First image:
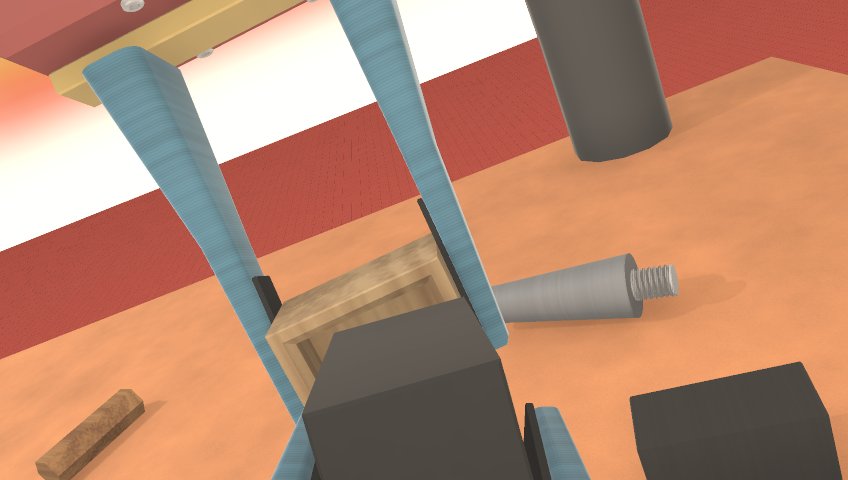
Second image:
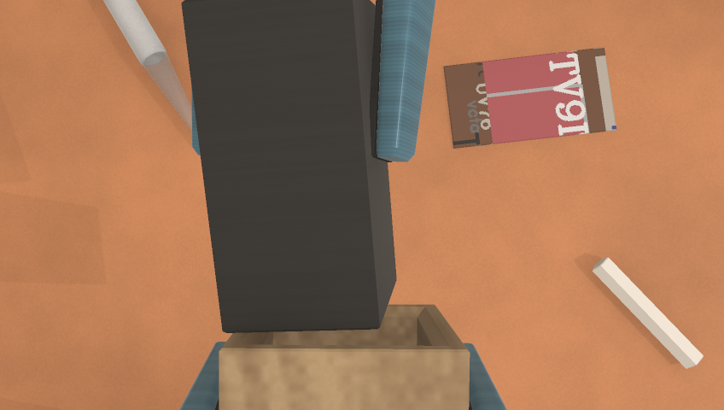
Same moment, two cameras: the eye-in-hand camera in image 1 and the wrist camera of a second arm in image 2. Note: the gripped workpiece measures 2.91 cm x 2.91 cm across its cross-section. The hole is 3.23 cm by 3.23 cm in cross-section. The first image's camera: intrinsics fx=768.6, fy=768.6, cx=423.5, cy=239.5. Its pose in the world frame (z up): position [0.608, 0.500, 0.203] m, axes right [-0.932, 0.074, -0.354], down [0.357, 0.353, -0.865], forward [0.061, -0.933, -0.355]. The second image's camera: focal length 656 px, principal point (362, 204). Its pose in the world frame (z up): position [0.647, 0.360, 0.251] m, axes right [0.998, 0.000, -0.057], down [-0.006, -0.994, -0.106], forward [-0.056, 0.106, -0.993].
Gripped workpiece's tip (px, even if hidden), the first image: (416, 377)
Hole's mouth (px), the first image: (392, 378)
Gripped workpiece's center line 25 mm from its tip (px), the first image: (420, 412)
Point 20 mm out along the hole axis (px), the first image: (389, 420)
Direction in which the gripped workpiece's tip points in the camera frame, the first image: [-0.04, -0.08, 1.00]
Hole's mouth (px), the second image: (345, 322)
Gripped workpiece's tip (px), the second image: (317, 305)
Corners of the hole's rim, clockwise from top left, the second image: (273, 307), (417, 308), (437, 343), (252, 341)
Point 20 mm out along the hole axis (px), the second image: (346, 222)
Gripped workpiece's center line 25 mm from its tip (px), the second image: (305, 182)
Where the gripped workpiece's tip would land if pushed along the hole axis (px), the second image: (317, 321)
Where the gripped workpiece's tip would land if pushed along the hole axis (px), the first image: (416, 371)
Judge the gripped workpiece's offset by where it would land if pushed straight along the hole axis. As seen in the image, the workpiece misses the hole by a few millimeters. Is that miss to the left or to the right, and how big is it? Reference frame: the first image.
To the right, 5.3 mm
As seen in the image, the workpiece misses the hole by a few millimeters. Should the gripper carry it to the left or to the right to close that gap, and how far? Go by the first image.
To the left, 5.3 mm
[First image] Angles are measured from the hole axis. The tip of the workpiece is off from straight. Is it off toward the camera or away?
away
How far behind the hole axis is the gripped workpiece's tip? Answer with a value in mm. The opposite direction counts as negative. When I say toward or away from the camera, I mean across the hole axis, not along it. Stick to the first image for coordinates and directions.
-2.0
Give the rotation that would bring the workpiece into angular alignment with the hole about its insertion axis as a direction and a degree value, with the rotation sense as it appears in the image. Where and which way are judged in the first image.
anticlockwise 10 deg
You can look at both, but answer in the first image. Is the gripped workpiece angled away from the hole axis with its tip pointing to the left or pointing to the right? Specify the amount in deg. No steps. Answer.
1° left
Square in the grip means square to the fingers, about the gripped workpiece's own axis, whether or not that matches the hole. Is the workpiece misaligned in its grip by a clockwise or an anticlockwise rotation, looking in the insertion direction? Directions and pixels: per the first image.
Anticlockwise
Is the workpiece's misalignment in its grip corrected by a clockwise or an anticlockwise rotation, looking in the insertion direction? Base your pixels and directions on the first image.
Clockwise
